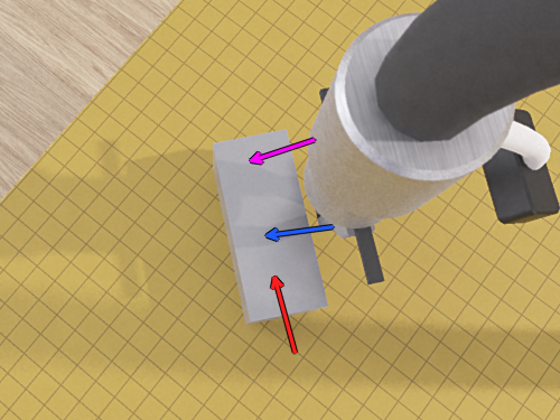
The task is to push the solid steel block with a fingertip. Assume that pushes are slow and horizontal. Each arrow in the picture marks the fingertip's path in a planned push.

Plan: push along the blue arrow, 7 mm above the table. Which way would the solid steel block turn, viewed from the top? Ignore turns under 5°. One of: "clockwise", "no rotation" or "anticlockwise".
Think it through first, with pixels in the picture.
The push goes from (332, 227) to (267, 235).
In the picture, it goes mostly left.
The center of mass is at (265, 230). Projected to the push's height, it's at (262, 236).
The push's line passes through the center of mass.
Pushing left, through the center of mass, slides it with almost no turn.
Answer: no rotation
